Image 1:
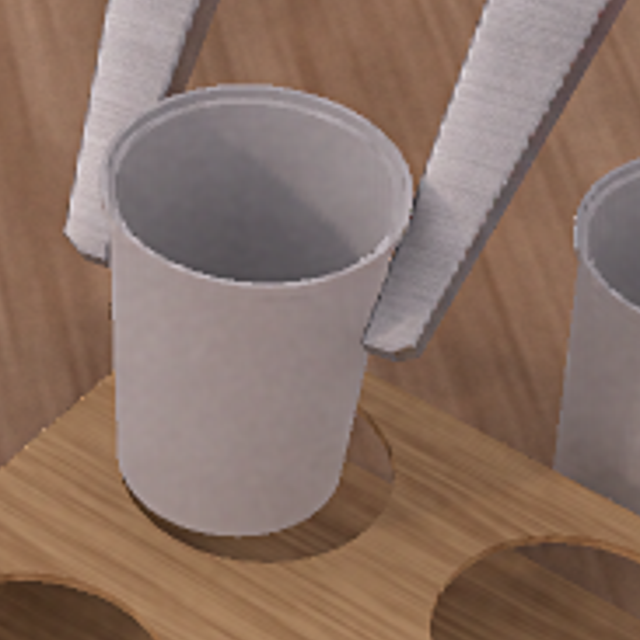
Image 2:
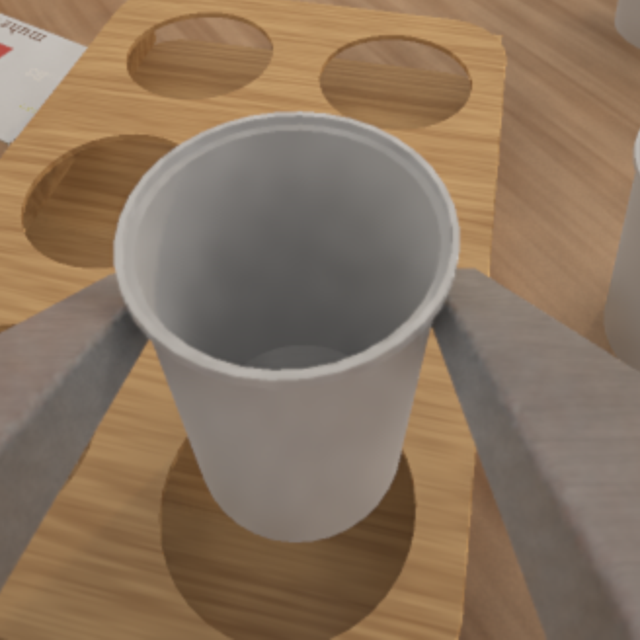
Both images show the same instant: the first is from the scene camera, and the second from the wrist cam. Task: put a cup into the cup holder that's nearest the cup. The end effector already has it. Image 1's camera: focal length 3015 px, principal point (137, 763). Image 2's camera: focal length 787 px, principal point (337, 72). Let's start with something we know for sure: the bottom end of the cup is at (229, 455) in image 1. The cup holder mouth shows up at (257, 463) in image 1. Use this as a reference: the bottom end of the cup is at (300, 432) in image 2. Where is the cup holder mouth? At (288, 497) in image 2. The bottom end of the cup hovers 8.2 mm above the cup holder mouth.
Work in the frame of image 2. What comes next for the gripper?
Shift the cup 8.1 mm toward the camera. Then push it straight in.
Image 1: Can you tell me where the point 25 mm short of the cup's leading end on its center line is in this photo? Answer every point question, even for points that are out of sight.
(240, 348)
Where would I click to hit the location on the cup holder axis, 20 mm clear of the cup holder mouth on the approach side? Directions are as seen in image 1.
(266, 380)
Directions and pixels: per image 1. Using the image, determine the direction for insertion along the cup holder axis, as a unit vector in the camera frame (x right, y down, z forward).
[-0.05, 0.64, 0.77]
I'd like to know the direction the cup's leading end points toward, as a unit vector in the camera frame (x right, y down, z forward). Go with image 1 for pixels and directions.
[-0.05, 0.64, 0.77]
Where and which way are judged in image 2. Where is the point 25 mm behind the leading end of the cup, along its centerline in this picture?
(296, 359)
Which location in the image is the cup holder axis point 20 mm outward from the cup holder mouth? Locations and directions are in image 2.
(284, 445)
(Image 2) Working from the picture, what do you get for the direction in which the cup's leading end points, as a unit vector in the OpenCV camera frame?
[0.00, 0.79, 0.62]
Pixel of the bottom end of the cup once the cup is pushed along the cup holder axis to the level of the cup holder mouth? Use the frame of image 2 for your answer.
(301, 453)
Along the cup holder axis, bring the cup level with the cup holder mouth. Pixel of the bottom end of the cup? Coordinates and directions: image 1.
(226, 488)
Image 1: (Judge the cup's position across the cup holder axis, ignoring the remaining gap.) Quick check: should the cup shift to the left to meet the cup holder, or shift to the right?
It should shift to the right.
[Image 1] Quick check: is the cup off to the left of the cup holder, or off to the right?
It's off to the left.
